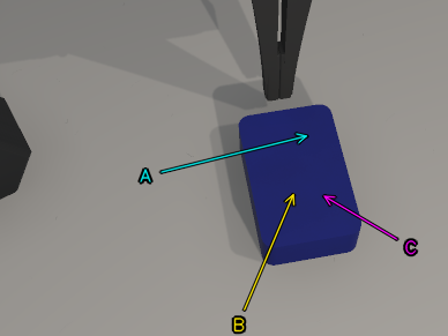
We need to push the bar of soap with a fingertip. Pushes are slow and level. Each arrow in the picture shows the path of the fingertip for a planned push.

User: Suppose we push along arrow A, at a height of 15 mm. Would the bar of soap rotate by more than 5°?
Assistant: Yes.

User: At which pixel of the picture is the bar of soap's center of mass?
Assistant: (297, 182)

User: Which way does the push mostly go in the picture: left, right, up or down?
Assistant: right

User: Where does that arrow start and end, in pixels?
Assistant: From (161, 172) to (306, 136)
